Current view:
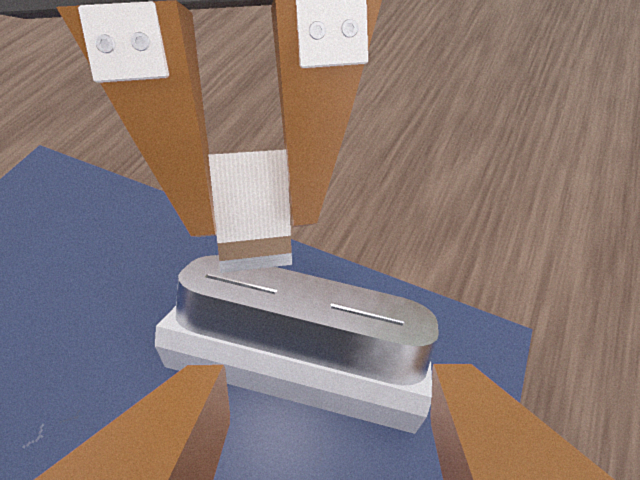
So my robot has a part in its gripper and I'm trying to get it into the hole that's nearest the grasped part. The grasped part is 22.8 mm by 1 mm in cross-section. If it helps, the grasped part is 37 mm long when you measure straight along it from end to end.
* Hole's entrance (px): [240, 283]
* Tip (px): [256, 268]
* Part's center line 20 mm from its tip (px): [252, 208]
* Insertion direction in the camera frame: [-0.18, 0.92, 0.35]
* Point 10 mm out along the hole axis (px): [244, 257]
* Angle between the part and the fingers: 3°
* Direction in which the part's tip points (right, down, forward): [0.02, 0.94, 0.35]
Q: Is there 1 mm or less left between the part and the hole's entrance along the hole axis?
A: No
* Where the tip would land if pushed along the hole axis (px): [252, 294]
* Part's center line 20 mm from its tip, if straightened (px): [265, 209]
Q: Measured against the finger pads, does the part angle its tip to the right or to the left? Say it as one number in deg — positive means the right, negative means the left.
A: -2
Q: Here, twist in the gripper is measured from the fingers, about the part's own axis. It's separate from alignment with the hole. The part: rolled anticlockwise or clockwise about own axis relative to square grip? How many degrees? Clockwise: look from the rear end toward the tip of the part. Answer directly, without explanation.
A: Anticlockwise, 7°
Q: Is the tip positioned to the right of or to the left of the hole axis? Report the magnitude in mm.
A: Right, 4.4 mm
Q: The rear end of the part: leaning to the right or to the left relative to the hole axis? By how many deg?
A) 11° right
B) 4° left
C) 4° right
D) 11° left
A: D
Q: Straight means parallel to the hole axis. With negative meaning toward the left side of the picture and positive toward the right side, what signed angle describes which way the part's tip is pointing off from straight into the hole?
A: +11°
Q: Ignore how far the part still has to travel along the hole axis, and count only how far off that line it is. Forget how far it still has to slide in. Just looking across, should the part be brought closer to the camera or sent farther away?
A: farther away
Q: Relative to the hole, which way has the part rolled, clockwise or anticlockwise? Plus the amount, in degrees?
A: Anticlockwise, 24°
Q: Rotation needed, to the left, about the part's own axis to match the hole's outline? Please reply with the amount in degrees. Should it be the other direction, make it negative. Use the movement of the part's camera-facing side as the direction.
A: 24
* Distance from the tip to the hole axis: 7.7 mm
